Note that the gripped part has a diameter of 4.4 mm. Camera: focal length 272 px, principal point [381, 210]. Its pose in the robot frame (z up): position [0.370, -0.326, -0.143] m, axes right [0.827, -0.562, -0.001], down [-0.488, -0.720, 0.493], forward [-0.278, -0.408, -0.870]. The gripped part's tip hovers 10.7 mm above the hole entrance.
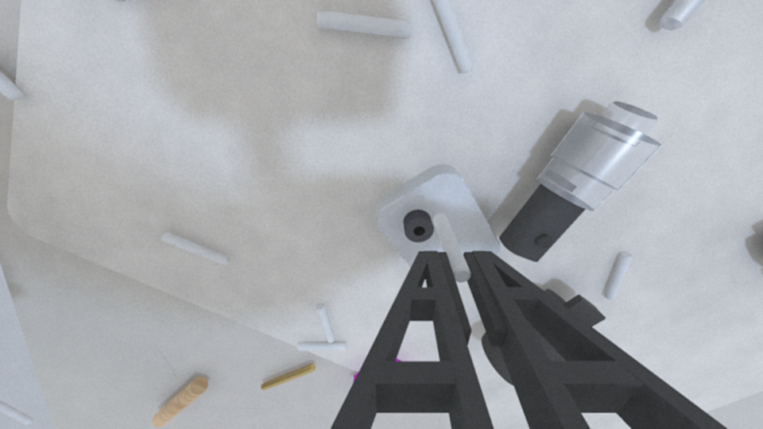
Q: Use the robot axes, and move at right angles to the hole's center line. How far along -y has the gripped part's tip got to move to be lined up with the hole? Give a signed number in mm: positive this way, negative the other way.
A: 7.6
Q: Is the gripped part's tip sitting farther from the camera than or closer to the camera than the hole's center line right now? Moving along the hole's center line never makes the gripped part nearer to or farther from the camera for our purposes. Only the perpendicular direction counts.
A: Closer
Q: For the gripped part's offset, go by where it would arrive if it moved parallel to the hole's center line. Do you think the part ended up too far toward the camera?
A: Yes
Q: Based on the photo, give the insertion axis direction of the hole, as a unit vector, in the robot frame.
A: [0.00, 0.00, -1.00]
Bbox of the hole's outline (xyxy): [413, 226, 425, 236]
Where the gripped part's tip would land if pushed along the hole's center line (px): [434, 203]
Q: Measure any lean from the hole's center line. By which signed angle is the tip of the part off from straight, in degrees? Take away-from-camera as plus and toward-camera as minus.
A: +3°
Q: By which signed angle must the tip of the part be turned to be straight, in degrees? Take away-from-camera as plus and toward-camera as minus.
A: -3°
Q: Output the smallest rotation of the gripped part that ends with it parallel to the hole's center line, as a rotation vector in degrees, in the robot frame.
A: [3, -1, 0]
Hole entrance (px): [419, 231]
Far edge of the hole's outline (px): [420, 235]
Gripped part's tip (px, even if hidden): [439, 218]
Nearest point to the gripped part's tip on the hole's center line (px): [422, 248]
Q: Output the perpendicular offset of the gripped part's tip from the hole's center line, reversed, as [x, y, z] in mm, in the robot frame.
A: [-10.7, -7.6, 0.0]
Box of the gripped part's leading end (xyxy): [434, 213, 444, 222]
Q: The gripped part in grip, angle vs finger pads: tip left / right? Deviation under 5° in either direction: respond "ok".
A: ok
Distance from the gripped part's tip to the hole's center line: 13.1 mm
